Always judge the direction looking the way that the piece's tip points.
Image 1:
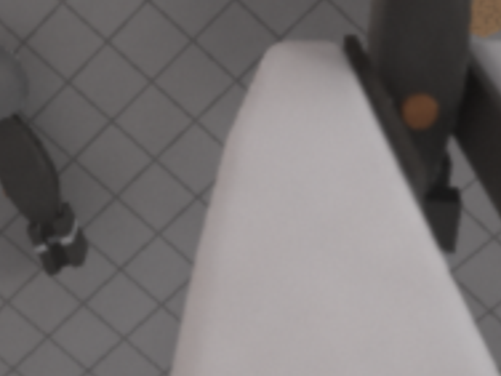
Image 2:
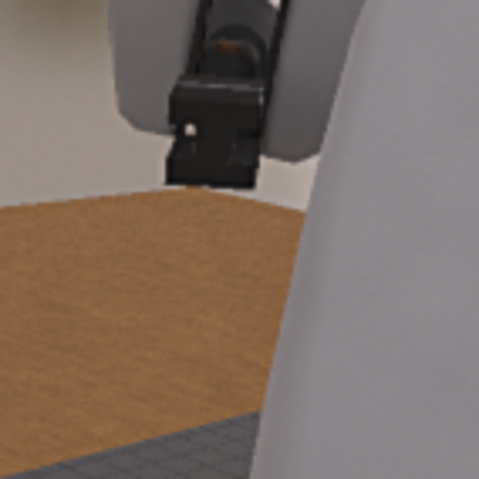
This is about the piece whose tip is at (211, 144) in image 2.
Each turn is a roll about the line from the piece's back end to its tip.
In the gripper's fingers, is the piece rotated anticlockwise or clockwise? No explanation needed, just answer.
Clockwise
